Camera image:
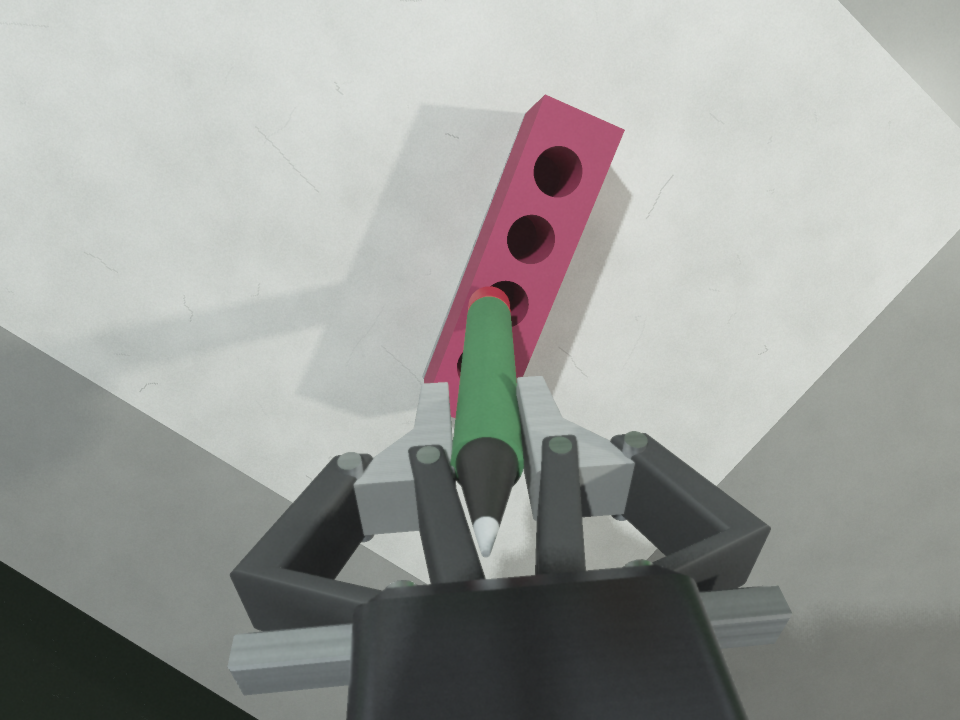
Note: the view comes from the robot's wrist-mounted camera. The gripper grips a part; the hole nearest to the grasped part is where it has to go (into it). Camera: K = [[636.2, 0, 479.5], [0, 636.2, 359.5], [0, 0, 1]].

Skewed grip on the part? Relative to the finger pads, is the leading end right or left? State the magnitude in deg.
right, 6 deg

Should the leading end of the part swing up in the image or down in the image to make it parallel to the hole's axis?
down

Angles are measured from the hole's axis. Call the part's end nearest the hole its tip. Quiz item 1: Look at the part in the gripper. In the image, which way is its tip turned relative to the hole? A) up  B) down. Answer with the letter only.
A

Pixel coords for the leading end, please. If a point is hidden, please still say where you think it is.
(489, 305)

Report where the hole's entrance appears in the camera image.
(505, 304)

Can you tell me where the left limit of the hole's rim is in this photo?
(481, 304)

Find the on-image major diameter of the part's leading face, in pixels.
36 px

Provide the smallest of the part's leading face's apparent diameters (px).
34 px

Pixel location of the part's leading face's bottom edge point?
(489, 322)

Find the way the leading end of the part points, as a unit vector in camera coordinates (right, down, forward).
[0.02, -0.38, 0.93]

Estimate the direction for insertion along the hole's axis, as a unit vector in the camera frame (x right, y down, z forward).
[-0.09, -0.23, 0.97]

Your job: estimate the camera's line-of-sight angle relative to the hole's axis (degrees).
11 deg

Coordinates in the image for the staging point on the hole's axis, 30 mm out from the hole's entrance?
(517, 318)

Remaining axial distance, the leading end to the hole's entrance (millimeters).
Unclear from nearly end-on: probably 0 to 10 mm. A side view would settle it.

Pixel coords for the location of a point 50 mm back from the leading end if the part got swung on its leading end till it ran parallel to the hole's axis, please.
(507, 331)

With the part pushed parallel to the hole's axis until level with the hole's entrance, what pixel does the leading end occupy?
(488, 304)
